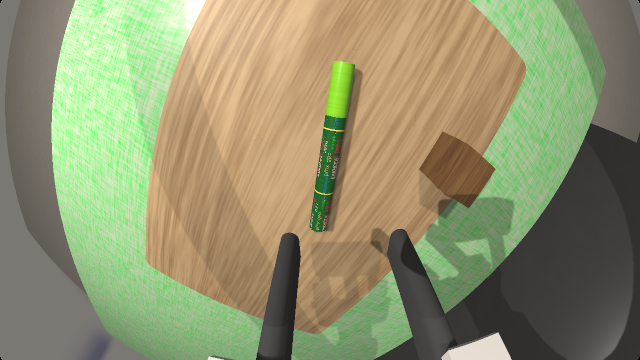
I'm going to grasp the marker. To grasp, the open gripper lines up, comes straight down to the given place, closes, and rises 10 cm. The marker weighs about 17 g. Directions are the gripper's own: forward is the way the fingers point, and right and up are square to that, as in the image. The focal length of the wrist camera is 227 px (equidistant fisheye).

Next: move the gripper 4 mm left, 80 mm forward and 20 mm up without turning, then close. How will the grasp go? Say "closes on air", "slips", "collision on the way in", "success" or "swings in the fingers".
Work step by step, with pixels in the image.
Open fingertips: [301, 155] and [357, 154]
Their height above the table: 13 mm
Way in: clear.
The fingers overlap it by 3 mm from their tips.
They meet a corner or a slope.
That's too steep for friction to hold.
Answer: slips

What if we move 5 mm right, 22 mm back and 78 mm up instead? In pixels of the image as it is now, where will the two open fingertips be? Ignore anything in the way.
[294, 66] and [445, 73]

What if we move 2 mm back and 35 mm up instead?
[293, 183] and [399, 180]

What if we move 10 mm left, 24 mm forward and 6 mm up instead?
[284, 209] and [361, 207]
